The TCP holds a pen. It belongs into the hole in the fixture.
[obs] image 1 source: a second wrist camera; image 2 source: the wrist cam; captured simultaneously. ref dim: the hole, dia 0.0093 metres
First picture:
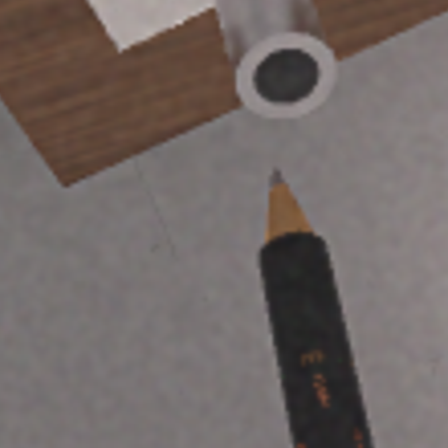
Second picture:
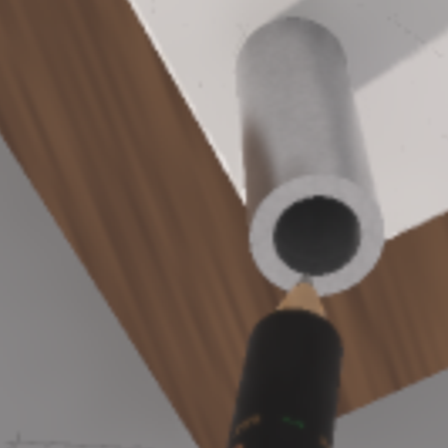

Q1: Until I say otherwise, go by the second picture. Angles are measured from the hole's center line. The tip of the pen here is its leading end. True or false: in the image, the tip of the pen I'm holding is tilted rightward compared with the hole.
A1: True
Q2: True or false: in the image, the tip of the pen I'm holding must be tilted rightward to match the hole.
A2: False
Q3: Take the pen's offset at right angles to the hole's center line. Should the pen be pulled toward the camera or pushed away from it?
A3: pushed
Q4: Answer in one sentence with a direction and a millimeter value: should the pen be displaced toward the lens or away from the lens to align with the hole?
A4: It should be displaced 4.7 mm away from the lens.
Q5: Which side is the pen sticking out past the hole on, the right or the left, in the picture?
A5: left
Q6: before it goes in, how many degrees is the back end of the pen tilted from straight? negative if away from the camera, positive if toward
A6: +2°
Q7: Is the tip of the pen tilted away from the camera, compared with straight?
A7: Yes
